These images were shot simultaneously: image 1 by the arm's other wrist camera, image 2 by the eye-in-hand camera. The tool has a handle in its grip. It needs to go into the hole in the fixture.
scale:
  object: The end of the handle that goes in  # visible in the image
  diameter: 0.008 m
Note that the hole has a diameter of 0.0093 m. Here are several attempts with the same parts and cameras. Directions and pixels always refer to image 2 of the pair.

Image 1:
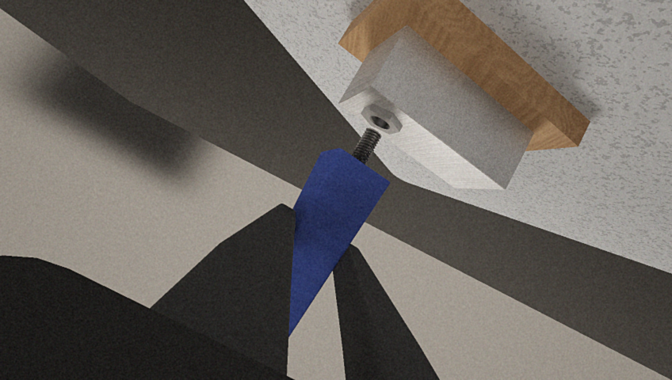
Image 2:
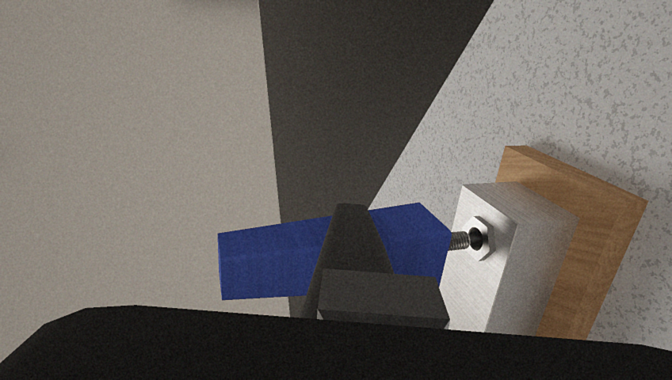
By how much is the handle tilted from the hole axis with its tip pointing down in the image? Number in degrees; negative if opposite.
0.0
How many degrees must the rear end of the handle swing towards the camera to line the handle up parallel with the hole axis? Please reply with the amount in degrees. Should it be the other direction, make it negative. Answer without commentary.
0.0
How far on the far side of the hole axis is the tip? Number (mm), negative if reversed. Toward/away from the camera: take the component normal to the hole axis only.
0.0
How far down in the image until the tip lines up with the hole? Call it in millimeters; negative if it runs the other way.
0.0
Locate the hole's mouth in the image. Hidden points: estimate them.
[475, 238]
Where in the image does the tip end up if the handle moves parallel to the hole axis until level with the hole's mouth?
[475, 238]

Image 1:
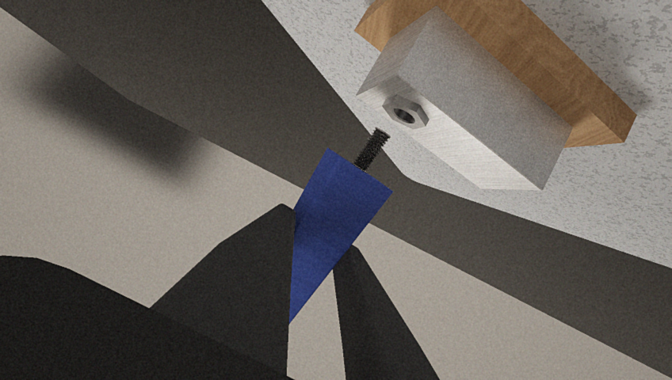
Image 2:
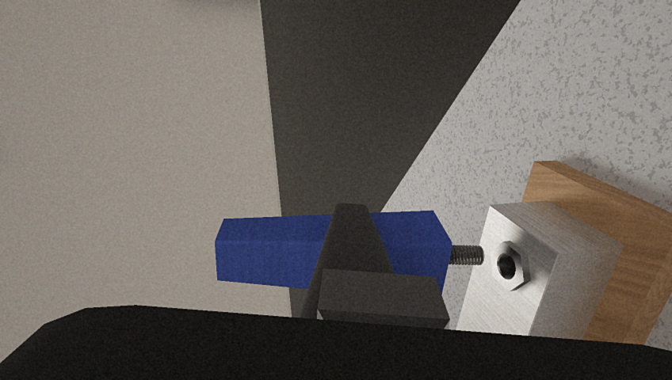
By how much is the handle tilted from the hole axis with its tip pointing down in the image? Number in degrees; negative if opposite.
8.3
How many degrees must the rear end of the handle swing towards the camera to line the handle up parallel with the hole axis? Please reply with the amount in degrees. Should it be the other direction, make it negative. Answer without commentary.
12.3
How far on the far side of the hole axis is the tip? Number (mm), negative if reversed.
3.7
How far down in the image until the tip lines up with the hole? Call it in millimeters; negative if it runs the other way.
5.4
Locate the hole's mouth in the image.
[506, 266]
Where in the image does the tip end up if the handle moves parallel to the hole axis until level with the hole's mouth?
[496, 253]

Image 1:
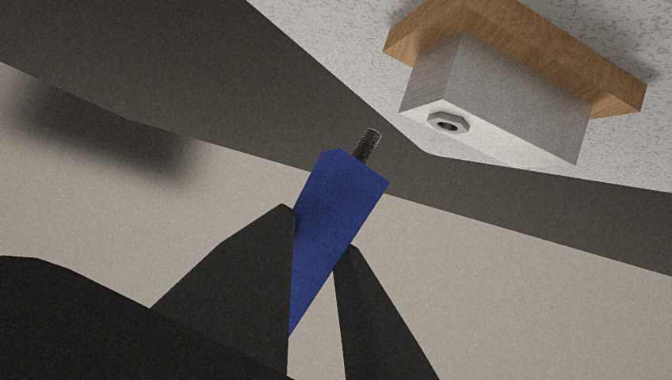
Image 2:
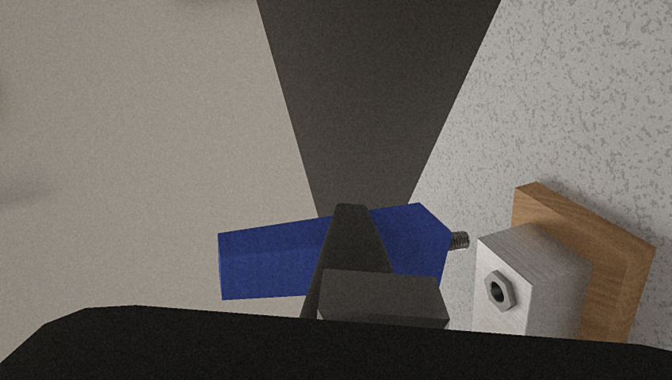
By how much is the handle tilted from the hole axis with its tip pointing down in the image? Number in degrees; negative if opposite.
8.3
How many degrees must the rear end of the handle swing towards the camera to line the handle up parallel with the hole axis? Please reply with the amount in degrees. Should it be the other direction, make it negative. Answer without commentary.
-8.6
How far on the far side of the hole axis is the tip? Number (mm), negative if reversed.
-19.3
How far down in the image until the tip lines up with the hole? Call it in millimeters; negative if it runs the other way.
25.4
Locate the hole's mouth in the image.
[496, 292]
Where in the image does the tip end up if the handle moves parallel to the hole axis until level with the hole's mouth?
[495, 230]

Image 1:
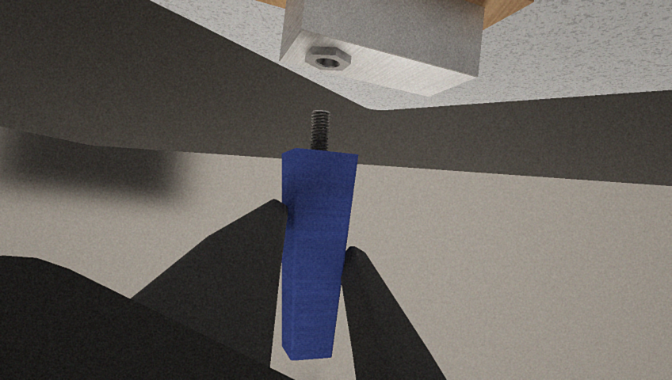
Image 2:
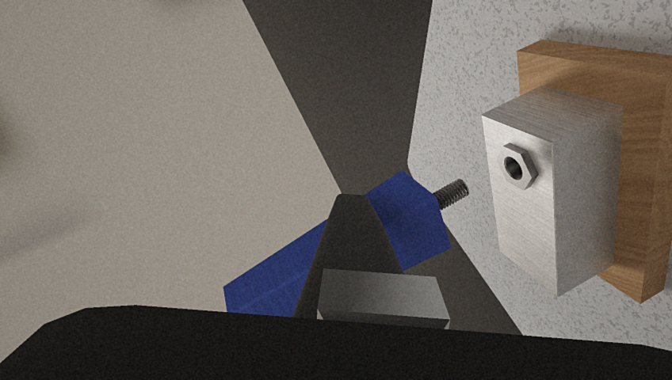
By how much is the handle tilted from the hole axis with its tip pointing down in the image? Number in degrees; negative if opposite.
-2.3
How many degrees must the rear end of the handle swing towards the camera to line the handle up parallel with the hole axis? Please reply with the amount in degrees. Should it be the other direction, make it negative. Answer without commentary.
2.3
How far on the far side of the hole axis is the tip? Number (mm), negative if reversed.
5.3
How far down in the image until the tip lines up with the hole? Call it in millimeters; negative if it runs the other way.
2.4
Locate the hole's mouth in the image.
[513, 168]
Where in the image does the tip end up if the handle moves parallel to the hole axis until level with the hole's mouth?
[503, 166]
